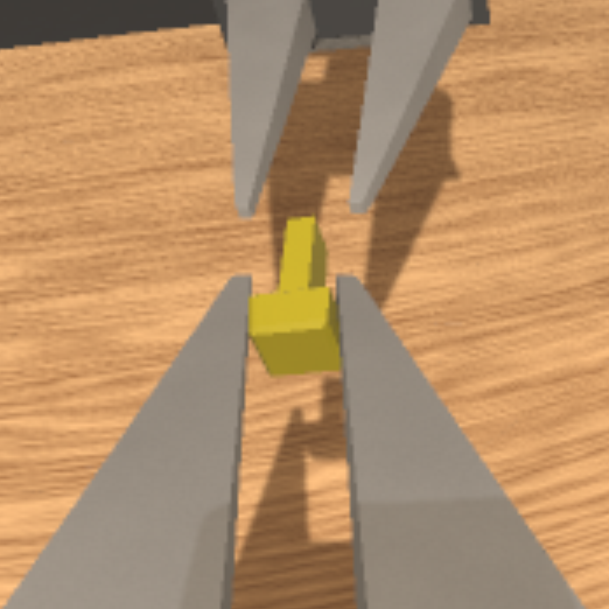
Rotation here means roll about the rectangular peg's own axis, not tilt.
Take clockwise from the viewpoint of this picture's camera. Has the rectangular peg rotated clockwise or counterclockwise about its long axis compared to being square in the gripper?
counterclockwise
